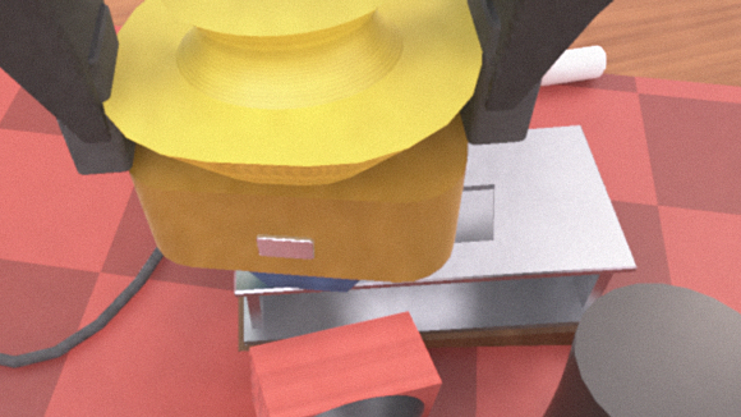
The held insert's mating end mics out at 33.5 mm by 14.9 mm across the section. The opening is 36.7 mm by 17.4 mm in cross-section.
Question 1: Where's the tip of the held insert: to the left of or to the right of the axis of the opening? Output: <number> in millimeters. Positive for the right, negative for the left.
-25
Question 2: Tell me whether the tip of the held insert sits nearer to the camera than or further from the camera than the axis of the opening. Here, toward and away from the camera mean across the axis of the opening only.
nearer
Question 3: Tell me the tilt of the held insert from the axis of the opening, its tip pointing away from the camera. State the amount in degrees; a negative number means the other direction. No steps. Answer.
0.3
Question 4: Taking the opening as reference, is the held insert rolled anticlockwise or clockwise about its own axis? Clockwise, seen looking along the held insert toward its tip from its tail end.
clockwise
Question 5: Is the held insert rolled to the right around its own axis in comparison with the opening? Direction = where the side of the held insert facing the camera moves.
no
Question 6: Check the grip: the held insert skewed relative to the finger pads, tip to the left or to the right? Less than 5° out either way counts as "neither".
neither
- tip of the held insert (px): [310, 272]
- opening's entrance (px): [423, 216]
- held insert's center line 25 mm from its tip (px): [302, 192]
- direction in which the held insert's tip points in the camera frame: [0.12, 0.55, 0.83]
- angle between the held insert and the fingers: 2.5°
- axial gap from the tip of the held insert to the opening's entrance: 3 mm
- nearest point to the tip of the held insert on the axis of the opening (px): [424, 207]
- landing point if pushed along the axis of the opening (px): [311, 281]
